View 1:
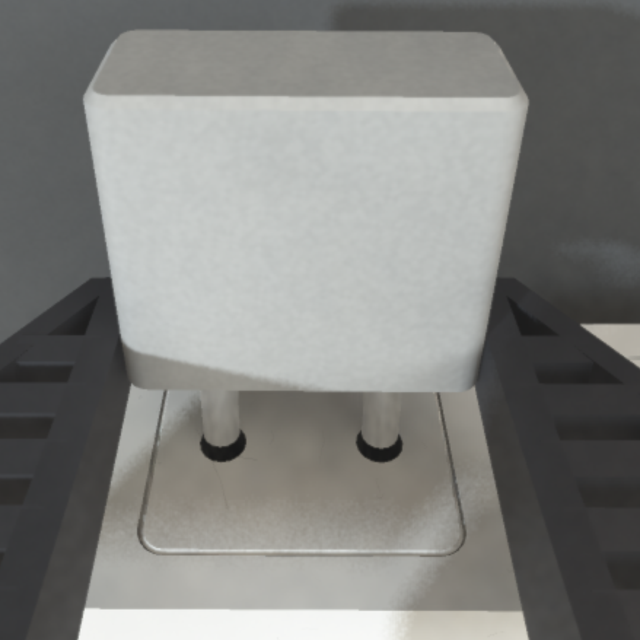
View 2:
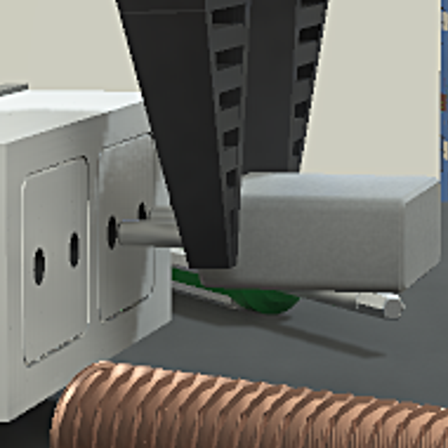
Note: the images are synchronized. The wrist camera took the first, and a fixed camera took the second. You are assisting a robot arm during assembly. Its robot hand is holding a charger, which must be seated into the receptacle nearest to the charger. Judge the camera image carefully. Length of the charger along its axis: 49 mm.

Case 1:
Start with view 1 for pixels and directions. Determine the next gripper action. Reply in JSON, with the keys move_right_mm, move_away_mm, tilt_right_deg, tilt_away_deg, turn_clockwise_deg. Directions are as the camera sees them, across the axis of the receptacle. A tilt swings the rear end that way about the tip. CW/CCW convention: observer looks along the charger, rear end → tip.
{"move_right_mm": 0.1, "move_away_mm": 0.0, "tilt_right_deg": -1, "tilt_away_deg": 0, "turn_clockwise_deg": 0}
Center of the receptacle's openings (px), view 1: x=301, y=442
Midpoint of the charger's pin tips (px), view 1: x=300, y=435
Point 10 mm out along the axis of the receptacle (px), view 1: x=301, y=385
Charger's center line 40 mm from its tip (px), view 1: x=304, y=149
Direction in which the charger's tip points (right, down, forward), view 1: [0.00, 0.84, 0.53]
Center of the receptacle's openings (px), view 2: x=127, y=225
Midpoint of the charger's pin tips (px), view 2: x=135, y=225
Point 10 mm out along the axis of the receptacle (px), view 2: x=185, y=226
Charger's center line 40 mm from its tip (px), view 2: x=370, y=232
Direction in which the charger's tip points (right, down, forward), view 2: [-0.98, -0.01, 0.21]
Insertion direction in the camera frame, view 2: [-0.98, -0.01, 0.20]
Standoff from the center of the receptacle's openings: 1.4 mm
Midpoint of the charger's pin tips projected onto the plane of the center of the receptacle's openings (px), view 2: x=127, y=225
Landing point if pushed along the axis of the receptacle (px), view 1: x=300, y=442
